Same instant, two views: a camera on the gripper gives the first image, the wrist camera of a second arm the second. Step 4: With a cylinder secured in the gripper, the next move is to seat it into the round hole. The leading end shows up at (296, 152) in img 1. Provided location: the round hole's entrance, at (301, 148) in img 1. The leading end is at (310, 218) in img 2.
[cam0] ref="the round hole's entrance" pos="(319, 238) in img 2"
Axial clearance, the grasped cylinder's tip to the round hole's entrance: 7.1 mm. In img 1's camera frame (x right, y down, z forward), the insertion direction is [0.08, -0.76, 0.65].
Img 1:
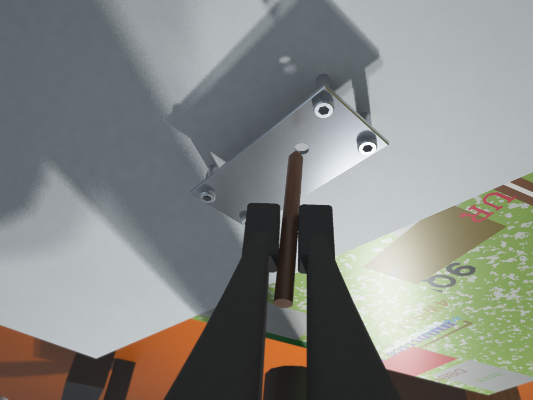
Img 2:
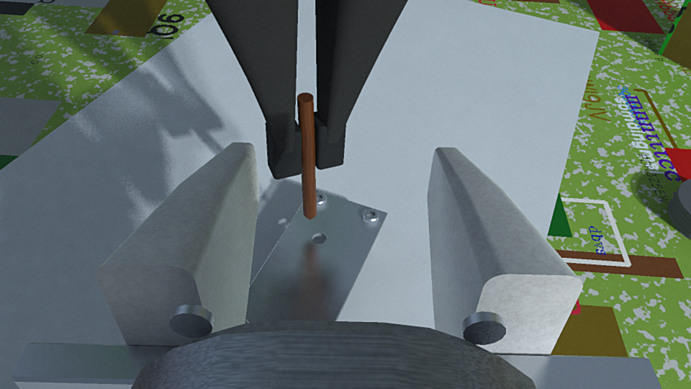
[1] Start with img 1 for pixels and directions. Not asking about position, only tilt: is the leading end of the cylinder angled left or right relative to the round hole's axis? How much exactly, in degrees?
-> 1° right
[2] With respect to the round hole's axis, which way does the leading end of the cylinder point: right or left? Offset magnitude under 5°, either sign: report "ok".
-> ok
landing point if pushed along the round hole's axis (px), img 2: (310, 230)
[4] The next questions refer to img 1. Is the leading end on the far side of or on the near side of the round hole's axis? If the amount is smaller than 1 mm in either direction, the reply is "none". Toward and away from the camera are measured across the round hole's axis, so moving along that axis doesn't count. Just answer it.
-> near side
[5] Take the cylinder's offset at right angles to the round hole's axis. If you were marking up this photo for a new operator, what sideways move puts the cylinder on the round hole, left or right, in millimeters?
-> Right, 1.9 mm
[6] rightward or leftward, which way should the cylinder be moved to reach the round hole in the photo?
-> rightward
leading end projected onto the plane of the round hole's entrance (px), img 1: (297, 138)
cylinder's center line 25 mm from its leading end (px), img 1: (291, 208)
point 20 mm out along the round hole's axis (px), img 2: (319, 202)
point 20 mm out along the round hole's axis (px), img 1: (300, 189)
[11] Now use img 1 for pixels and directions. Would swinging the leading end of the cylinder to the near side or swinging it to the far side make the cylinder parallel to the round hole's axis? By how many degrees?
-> 1° to the far side
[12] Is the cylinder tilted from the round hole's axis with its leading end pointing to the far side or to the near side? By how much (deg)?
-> 1° to the near side
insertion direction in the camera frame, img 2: [-0.04, 0.70, 0.72]
